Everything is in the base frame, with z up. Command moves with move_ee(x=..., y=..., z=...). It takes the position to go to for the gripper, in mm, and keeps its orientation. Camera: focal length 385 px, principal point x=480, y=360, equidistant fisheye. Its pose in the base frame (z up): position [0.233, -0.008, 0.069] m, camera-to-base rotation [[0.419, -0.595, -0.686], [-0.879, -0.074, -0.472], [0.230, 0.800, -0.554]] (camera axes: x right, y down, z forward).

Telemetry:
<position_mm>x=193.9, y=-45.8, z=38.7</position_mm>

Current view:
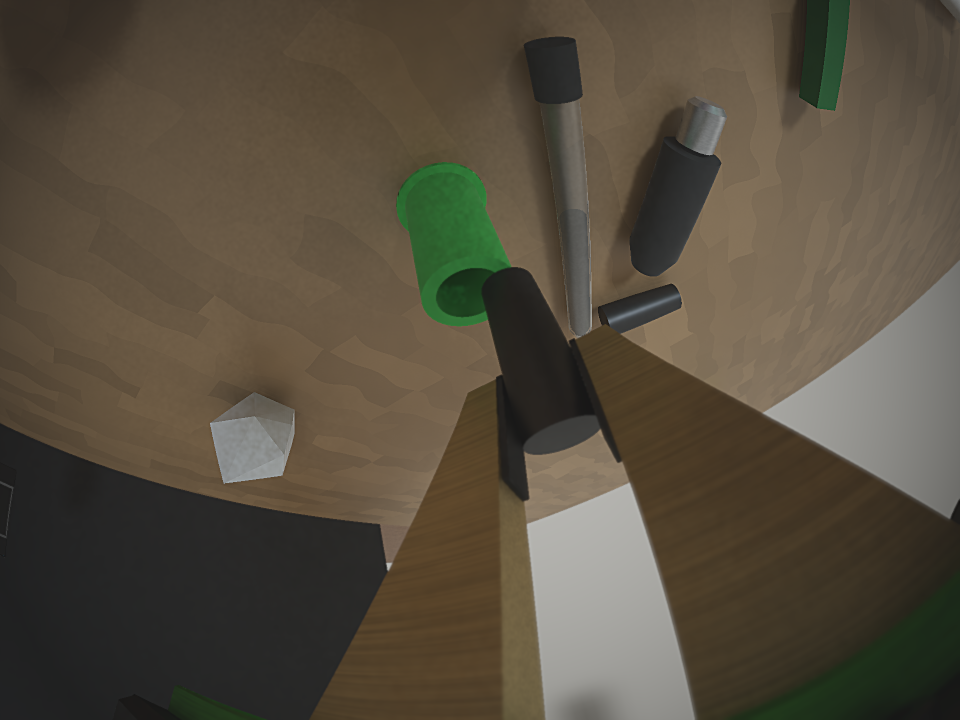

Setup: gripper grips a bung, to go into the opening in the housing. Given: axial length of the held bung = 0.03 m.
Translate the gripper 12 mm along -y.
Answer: move_ee(x=193.9, y=-57.8, z=38.7)
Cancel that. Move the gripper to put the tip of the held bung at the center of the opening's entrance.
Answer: move_ee(x=190.7, y=-39.5, z=38.5)
